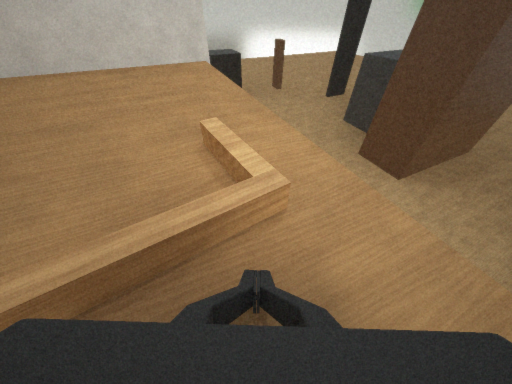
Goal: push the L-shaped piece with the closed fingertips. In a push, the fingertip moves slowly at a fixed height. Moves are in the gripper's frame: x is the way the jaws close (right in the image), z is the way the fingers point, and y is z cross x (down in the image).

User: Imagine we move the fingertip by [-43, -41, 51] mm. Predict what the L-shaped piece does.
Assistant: It slides along with almost no turn.
